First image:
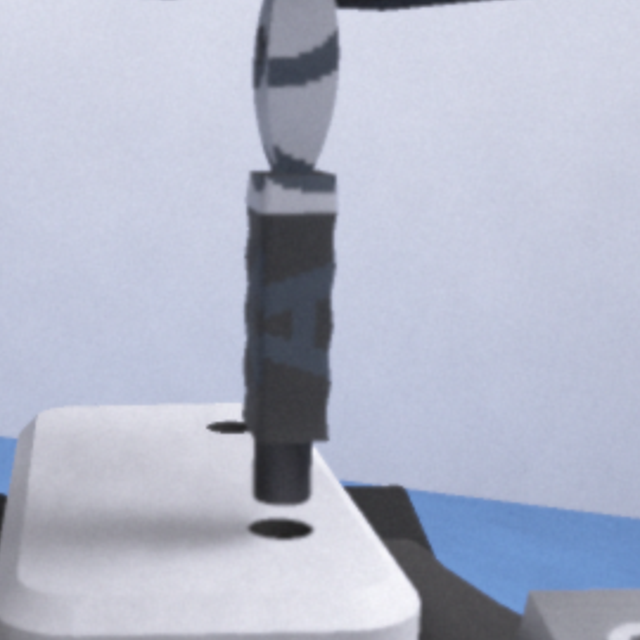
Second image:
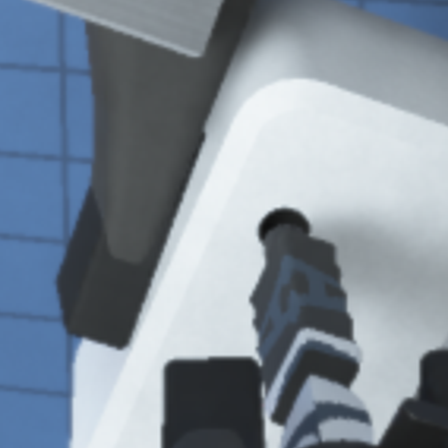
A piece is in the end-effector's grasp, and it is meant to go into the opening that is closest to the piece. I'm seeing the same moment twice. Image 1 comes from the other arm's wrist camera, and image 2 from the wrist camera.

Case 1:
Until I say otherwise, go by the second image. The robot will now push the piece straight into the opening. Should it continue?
Yes. It's lined up and straight, so slide it straight in.

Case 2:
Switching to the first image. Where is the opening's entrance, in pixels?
[280, 528]

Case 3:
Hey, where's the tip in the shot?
[281, 497]

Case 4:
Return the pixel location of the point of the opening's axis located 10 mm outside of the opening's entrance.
[284, 403]

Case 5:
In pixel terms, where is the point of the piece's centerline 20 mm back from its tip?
[289, 235]

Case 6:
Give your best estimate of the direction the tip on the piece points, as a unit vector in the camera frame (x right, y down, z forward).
[0.02, 0.95, 0.30]

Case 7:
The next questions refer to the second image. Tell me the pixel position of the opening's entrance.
[283, 230]

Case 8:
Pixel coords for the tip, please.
[286, 244]

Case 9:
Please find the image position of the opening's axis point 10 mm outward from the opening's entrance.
[293, 285]

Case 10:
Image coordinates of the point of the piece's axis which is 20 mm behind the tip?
[308, 363]

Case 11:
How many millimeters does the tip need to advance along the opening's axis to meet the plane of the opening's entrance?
2.5 mm

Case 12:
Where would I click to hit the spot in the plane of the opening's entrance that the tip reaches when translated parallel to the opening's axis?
[283, 231]

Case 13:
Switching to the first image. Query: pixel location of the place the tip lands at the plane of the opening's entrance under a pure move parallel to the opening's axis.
[280, 528]
